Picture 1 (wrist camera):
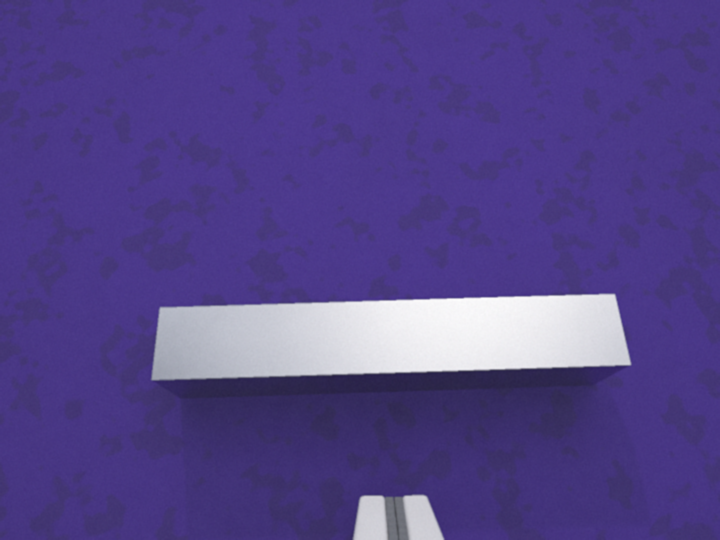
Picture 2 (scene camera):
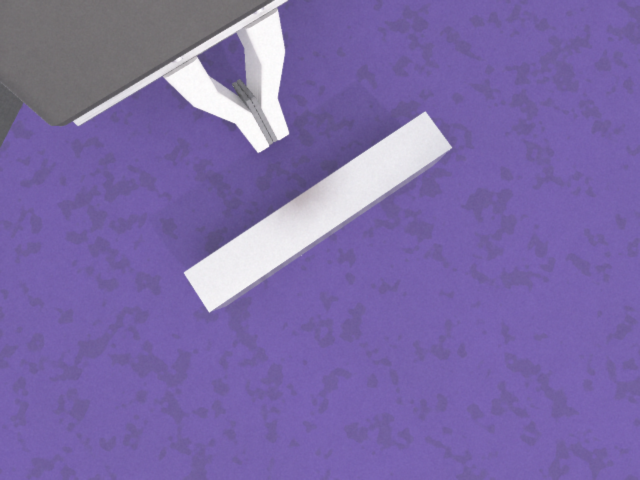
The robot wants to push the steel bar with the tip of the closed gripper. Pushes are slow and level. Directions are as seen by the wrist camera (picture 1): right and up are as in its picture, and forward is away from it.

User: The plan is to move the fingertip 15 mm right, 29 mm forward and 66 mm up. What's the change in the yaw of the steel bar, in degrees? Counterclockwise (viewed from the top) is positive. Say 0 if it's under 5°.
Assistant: 21

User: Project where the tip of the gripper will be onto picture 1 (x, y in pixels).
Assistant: [435, 290]

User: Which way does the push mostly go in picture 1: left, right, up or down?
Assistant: up

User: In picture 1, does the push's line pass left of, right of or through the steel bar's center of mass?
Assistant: Right of it

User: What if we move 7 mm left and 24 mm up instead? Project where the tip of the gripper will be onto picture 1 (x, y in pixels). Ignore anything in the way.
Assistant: [369, 446]

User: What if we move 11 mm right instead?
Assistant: [431, 531]
